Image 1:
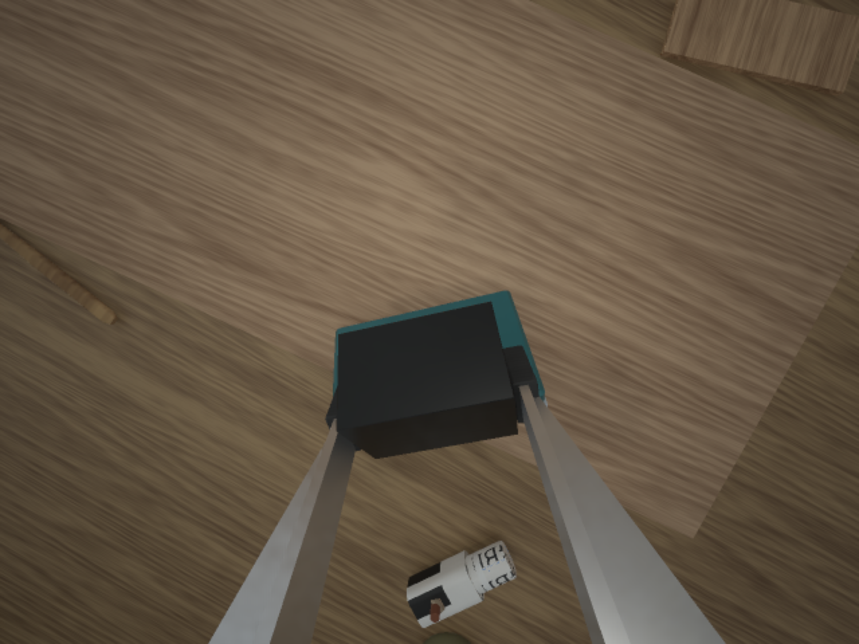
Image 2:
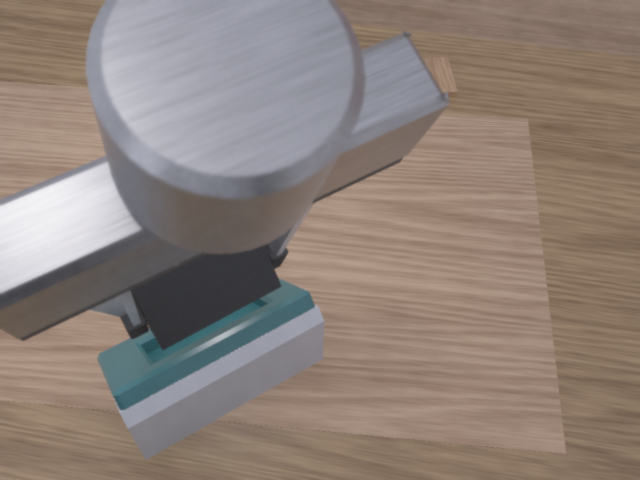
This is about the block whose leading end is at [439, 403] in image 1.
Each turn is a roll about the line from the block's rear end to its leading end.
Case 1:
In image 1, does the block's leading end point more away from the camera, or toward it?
Away
